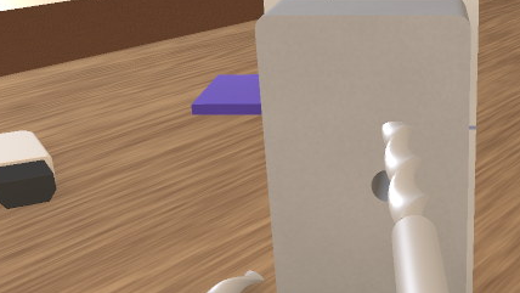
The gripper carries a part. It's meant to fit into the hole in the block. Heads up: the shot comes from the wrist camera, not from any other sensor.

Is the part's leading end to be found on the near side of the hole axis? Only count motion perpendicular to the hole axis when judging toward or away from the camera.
yes
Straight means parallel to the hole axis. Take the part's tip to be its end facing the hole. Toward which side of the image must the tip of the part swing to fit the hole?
Right
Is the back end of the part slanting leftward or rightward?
It slants rightward.
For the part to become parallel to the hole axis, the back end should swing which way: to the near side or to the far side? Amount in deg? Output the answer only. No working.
2 degrees to the near side
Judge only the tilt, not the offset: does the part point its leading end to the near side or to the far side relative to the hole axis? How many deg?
2 degrees to the near side
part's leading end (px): (398, 128)
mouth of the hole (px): (388, 186)
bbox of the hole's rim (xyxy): [371, 170, 405, 201]
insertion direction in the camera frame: [0.00, -0.41, 0.91]
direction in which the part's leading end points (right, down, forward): [-0.08, -0.46, 0.89]
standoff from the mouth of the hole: 7.2 mm
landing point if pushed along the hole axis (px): (399, 117)
